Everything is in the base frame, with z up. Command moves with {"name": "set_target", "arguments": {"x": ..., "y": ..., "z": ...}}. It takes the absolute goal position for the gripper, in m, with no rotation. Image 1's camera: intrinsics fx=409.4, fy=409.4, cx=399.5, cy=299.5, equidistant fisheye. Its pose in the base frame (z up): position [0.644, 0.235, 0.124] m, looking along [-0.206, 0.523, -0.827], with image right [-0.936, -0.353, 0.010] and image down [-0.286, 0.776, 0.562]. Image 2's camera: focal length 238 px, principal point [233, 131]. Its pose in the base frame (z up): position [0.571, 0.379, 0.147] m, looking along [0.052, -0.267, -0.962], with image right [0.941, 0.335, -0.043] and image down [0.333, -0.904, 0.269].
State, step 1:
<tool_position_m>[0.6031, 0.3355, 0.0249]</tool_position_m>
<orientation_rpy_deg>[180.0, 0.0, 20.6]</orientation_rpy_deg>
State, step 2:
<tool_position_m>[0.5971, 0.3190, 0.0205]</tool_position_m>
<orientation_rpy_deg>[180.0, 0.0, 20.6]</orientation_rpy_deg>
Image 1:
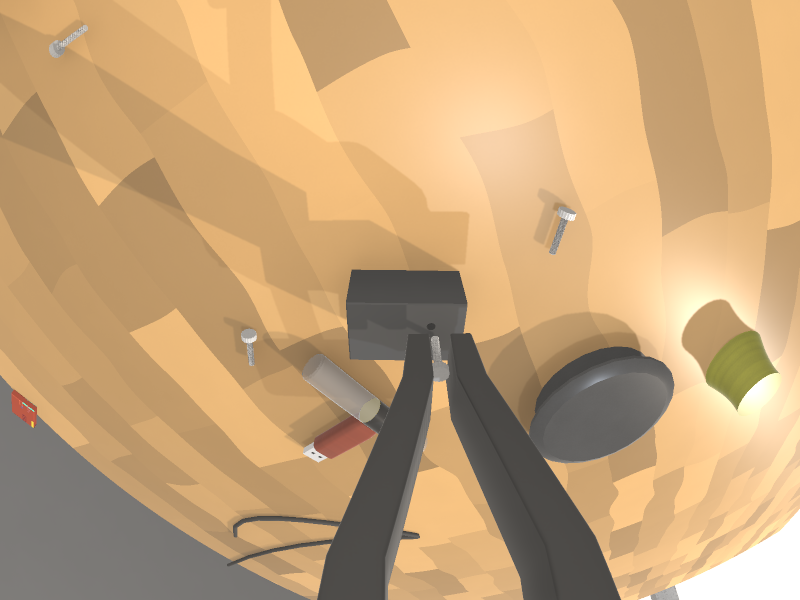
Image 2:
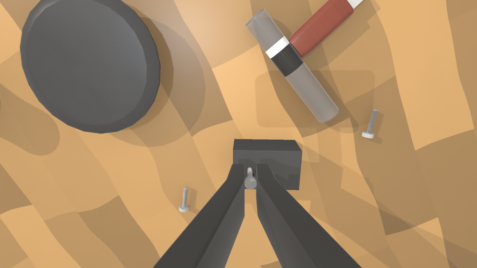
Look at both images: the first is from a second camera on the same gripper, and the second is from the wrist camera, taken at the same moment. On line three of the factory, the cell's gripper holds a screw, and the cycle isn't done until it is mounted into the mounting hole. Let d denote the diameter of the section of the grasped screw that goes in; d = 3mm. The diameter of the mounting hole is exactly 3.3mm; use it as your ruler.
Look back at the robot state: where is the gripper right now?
[0.5971, 0.3190, 0.0205]

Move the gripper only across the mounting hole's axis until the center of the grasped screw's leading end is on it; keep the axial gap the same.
{"name": "set_target", "arguments": {"x": 0.6003, "y": 0.3151, "z": 0.0205}}

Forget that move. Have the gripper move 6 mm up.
{"name": "set_target", "arguments": {"x": 0.5971, "y": 0.3190, "z": 0.0265}}
